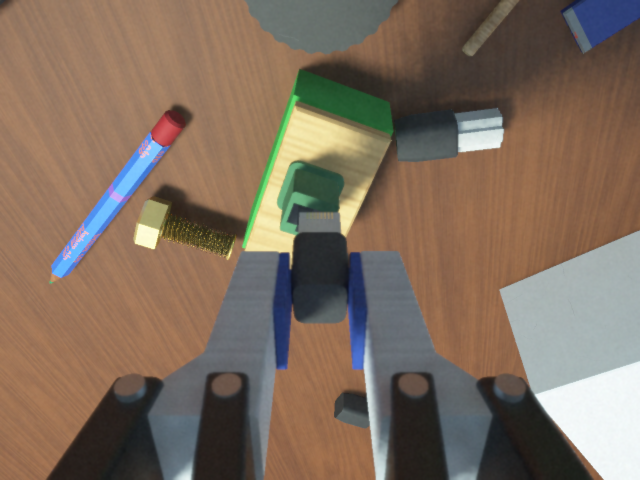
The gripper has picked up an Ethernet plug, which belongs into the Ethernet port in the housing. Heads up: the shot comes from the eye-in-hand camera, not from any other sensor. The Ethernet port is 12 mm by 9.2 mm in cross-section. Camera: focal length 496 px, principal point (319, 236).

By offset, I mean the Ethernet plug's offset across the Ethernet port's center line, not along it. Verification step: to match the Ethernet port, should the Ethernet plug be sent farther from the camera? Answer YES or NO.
YES

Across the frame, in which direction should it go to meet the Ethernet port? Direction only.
left

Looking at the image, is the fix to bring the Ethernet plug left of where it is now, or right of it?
The fix is to bring it left.

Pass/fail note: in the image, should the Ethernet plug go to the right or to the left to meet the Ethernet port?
To the left

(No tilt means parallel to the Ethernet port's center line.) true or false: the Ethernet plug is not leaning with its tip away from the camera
true

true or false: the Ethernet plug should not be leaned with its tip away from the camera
false

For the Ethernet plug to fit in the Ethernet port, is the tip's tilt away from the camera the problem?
No

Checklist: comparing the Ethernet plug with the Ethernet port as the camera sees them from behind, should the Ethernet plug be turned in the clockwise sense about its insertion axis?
Yes
